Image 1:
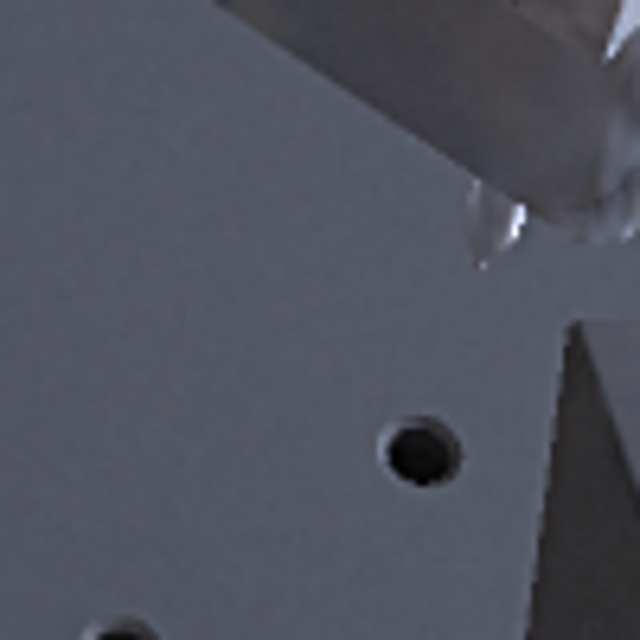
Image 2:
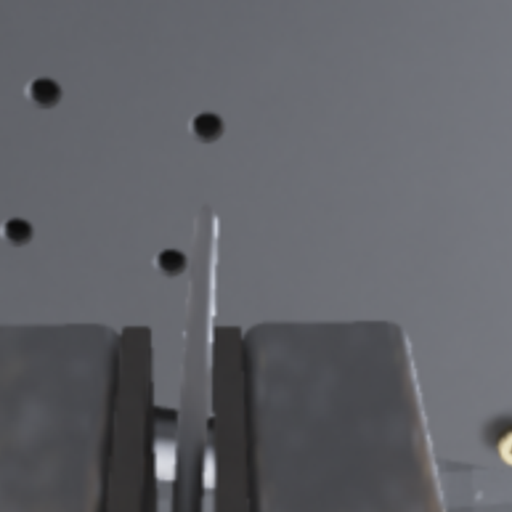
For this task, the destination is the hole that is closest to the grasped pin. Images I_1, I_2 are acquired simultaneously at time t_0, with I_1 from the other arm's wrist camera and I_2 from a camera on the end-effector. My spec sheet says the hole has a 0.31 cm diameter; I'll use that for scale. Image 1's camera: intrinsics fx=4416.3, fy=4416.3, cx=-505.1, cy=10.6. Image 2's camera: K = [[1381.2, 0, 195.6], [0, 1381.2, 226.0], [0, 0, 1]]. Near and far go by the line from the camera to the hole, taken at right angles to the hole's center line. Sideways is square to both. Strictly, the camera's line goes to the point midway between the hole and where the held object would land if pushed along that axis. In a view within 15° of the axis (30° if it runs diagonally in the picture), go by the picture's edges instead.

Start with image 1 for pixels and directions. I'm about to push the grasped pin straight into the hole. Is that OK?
Yes. It's lined up and straight, so guide it straight in.
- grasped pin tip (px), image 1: x=478, y=265
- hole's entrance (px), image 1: x=419, y=451
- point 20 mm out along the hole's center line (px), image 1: x=491, y=236
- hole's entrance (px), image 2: x=206, y=126
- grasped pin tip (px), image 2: x=206, y=204
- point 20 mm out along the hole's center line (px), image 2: x=206, y=219
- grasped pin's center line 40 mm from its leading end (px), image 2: x=189, y=472
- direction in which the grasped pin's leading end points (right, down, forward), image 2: [0.04, -0.52, 0.86]
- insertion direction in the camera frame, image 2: [0.00, -0.52, 0.86]
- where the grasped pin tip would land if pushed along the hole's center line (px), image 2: x=206, y=125
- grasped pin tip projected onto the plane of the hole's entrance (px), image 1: x=416, y=449
